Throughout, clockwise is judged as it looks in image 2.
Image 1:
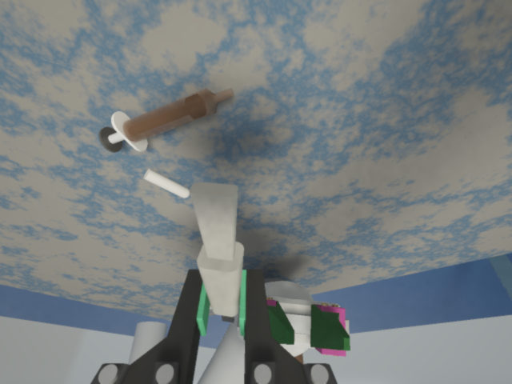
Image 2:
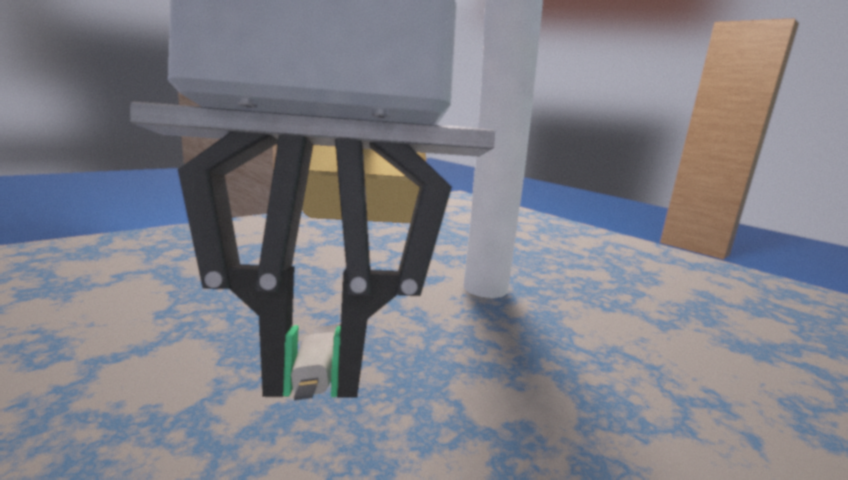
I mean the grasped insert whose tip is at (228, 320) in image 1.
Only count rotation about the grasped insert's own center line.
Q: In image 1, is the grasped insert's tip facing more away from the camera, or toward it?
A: Away

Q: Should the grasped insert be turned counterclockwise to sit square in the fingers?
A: No
